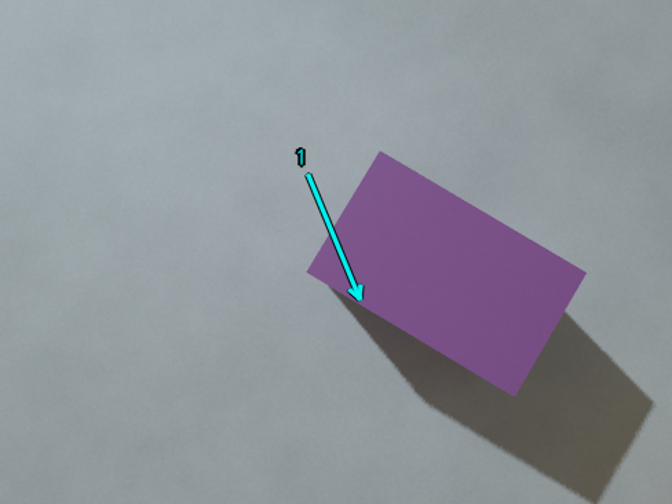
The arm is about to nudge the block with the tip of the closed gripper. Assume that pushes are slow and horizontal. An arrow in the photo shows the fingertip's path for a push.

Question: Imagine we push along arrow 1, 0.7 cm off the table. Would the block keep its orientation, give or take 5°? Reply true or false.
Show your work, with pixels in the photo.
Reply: The push goes from (308, 175) to (359, 298).
In the photo, it goes mostly down.
The center of mass is at (438, 279). Projected to the push's height, it's at (434, 282).
The push's line passes left of the center of mass.
Pushing down, left of the center of mass, turns it counterclockwise.
Answer: false
